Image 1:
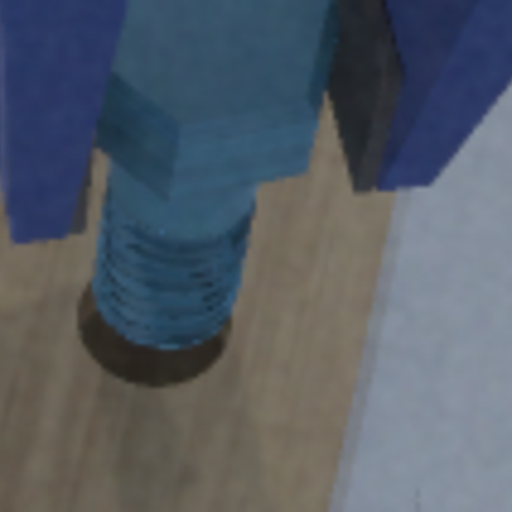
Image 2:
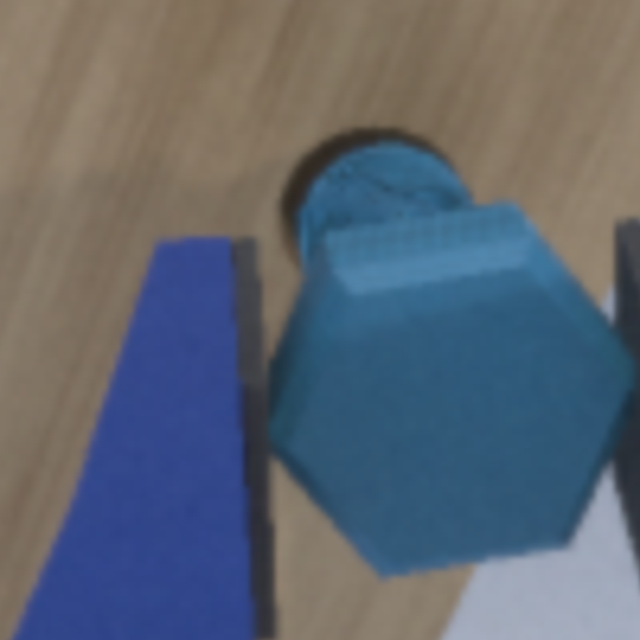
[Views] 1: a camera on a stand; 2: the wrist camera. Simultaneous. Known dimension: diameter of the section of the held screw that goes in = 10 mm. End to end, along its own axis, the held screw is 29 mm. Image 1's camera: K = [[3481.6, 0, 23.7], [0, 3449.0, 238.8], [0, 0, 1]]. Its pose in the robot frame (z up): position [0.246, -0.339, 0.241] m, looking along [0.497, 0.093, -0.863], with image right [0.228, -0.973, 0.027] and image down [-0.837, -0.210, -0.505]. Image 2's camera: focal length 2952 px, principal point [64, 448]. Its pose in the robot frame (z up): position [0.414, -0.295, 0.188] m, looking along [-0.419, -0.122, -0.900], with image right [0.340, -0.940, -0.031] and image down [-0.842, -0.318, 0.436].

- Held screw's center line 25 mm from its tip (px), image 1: [201, 68]
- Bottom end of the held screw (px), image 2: [386, 227]
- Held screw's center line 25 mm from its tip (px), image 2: [445, 386]
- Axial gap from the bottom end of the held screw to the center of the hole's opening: 2.9 mm
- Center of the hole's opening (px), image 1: [154, 319]
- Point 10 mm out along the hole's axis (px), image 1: [163, 245]
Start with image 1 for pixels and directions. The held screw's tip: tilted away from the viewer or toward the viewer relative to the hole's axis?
Toward
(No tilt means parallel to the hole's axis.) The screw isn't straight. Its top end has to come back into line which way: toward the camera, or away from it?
toward
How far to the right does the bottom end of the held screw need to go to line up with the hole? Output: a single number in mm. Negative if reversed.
-0.4
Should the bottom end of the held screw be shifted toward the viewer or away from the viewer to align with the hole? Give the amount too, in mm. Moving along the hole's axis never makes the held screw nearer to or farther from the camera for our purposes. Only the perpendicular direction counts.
Toward, 0.6 mm
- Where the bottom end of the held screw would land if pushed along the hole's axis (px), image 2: [383, 208]
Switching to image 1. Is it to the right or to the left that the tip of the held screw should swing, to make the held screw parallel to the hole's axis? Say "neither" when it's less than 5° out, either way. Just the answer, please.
neither
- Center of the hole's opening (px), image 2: [372, 215]
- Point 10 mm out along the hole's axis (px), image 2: [384, 284]
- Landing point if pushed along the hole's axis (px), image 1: [161, 312]
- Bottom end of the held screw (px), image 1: [164, 291]
